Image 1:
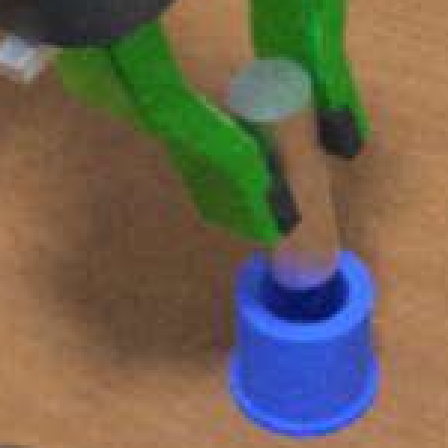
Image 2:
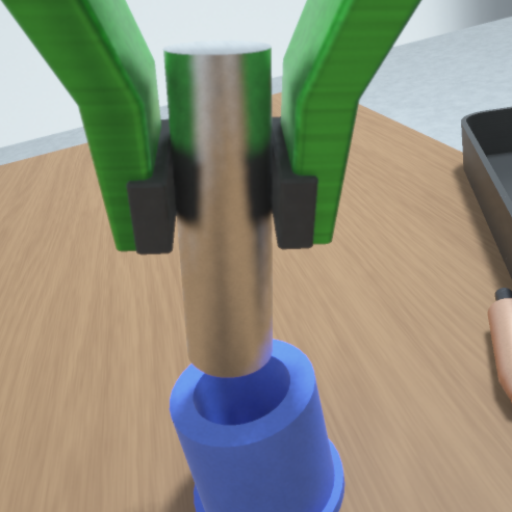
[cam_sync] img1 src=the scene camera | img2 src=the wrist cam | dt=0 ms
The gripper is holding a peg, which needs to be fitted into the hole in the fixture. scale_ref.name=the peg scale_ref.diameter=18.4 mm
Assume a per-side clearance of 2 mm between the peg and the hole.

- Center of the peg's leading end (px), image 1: (302, 256)
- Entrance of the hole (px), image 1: (304, 290)
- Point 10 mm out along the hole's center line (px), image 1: (304, 261)
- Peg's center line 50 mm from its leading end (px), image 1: (276, 126)
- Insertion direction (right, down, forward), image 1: [-0.02, 0.76, 0.64]
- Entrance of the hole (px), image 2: (241, 386)
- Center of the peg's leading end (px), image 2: (230, 348)
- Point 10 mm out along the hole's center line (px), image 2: (231, 351)
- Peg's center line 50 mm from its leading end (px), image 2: (220, 122)
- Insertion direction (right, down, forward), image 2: [0.20, 0.89, 0.40]
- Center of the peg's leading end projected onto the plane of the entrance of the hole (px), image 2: (241, 387)
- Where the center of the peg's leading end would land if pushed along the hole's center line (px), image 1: (302, 289)
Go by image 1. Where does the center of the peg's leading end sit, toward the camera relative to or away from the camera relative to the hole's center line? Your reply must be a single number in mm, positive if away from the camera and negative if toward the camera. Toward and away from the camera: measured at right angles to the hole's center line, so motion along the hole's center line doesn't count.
0
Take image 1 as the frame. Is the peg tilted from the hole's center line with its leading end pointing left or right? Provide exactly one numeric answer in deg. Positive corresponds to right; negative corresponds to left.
7
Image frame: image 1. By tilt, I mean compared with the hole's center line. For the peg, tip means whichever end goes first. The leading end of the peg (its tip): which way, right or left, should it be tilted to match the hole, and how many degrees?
Left, 7°
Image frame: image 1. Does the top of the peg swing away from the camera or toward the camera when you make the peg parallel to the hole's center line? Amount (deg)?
Away, 9°
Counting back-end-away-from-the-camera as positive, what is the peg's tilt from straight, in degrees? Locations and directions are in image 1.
-9 degrees
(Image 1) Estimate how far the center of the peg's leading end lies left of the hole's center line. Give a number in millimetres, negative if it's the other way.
0
